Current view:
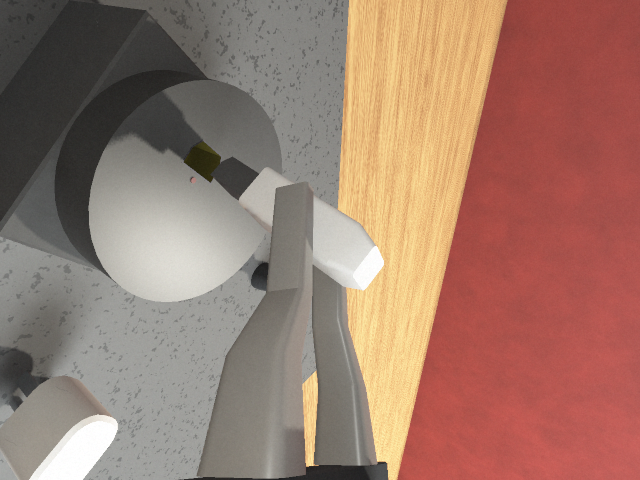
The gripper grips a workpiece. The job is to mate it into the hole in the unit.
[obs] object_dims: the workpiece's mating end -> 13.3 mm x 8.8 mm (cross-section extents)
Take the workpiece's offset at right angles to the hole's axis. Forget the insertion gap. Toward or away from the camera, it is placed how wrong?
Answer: Too far away from the camera
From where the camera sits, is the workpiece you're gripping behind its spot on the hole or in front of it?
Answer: Behind
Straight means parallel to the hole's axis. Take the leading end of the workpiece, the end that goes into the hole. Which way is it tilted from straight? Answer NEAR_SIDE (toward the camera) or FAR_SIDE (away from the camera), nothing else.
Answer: NEAR_SIDE
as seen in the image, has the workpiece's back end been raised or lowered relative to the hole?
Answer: it's been lowered.
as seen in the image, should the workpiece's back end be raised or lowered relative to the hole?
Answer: it should be raised.
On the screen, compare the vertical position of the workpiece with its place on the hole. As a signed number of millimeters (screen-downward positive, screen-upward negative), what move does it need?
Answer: -1.0 mm
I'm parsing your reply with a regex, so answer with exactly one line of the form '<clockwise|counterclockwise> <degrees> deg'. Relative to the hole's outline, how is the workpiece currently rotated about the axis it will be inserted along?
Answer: clockwise 5 deg
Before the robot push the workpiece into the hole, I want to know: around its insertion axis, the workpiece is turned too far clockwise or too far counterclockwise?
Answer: Too far clockwise
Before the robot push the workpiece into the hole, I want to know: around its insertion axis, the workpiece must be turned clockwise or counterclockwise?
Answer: Counterclockwise
